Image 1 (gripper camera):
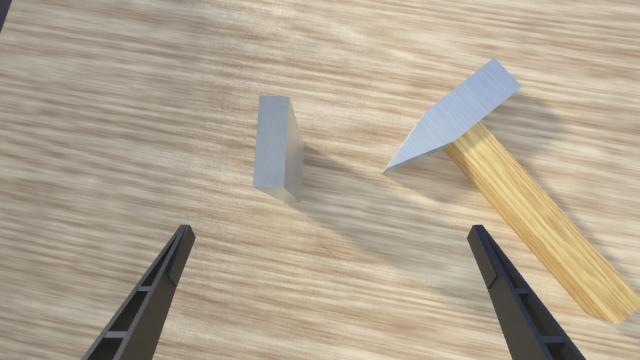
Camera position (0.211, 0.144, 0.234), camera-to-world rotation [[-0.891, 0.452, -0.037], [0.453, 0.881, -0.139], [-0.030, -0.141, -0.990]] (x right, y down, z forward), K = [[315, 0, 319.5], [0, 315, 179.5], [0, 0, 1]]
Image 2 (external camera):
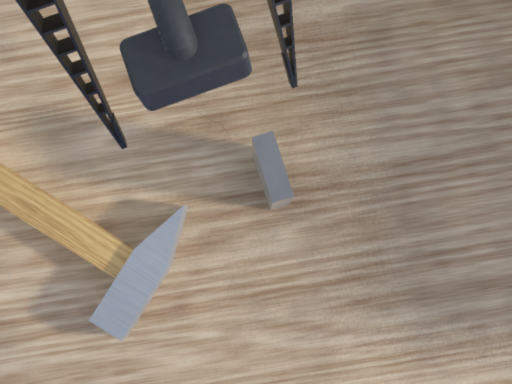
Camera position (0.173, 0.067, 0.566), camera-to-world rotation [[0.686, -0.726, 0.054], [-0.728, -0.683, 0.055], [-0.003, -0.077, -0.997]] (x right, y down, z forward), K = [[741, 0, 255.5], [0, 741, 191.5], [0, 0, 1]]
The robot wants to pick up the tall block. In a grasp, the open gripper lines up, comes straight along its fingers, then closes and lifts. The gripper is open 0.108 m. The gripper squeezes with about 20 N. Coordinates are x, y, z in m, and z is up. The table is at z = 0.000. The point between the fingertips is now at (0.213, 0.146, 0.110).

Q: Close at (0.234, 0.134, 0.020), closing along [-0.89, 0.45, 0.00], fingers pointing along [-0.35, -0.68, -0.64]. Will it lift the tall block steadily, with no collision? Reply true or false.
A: false
